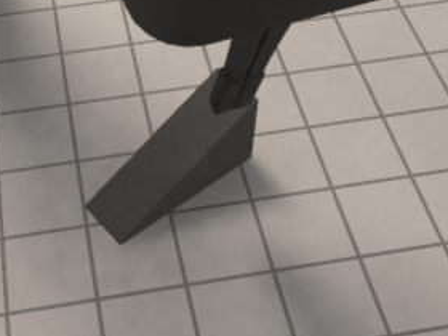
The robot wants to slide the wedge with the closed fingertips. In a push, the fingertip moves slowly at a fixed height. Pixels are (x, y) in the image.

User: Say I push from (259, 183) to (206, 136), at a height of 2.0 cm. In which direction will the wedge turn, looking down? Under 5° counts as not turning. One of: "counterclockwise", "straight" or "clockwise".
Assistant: counterclockwise
